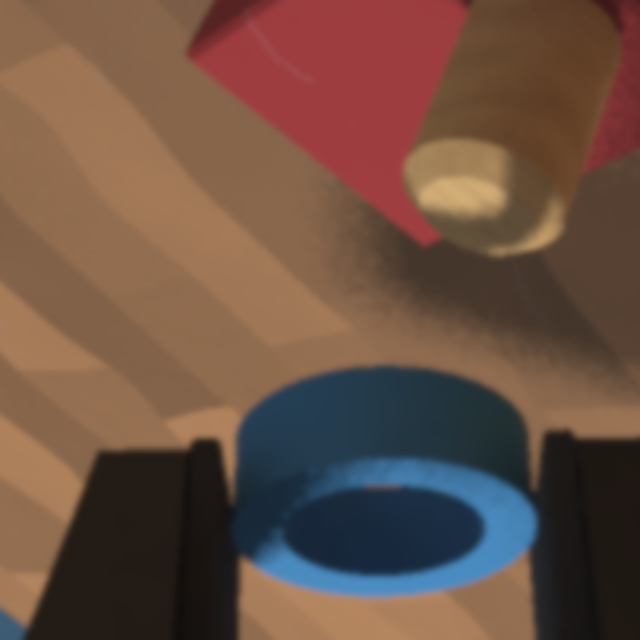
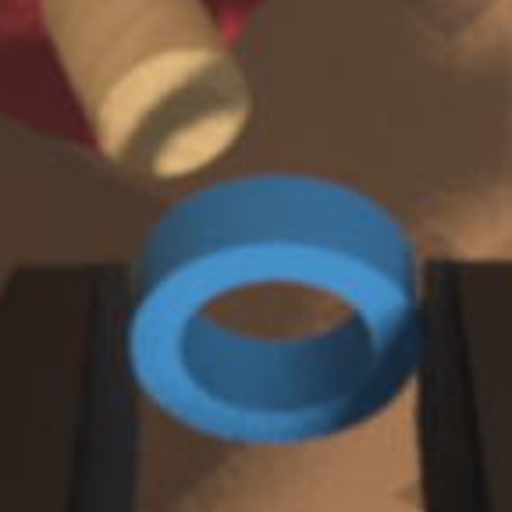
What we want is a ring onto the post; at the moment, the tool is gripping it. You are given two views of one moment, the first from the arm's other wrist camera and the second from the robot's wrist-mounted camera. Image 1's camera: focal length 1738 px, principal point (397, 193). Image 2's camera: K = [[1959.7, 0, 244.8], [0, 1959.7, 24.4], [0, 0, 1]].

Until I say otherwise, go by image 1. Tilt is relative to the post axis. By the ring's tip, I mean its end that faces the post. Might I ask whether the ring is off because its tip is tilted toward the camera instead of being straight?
No

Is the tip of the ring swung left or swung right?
It's swung left.

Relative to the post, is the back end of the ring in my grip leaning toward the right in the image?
Yes

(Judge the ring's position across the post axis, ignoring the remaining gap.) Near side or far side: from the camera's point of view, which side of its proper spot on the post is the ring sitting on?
Far side
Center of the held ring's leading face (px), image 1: (382, 440)
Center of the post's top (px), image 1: (476, 216)
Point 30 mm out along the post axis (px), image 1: (346, 559)
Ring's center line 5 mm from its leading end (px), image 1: (383, 503)
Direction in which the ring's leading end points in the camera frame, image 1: [-0.03, -0.80, 0.60]
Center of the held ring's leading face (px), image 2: (275, 276)
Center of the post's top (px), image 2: (181, 129)
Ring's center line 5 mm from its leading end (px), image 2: (275, 326)
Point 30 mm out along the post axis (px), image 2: (312, 387)
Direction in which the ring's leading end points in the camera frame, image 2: [0.00, -0.62, 0.79]
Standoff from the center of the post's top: 20.0 mm
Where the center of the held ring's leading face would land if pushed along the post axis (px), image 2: (190, 114)
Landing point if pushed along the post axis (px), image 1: (464, 224)
